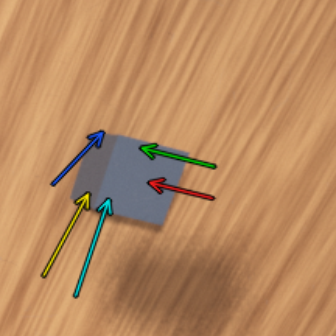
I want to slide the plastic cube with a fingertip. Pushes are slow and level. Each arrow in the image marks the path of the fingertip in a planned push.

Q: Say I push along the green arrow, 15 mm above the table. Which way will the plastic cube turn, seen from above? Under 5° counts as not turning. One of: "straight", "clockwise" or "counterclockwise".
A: counterclockwise
